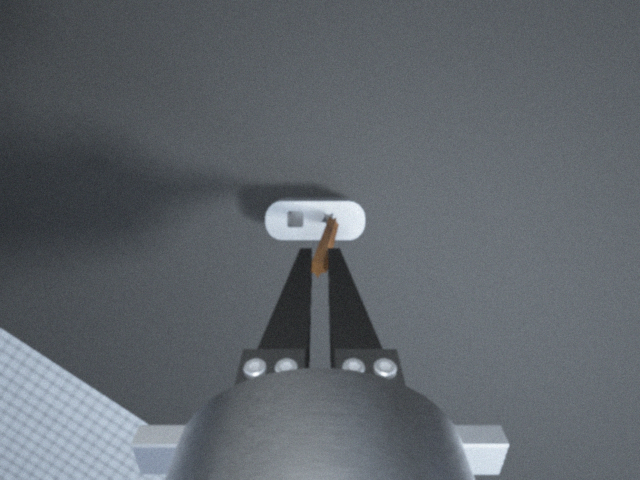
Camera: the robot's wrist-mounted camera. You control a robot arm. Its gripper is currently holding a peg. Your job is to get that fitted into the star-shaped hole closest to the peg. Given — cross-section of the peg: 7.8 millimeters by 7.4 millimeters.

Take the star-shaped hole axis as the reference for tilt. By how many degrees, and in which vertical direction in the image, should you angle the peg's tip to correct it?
7° down
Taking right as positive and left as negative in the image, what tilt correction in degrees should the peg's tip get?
-6°
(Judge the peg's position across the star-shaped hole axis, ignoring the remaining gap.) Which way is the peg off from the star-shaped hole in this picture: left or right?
right
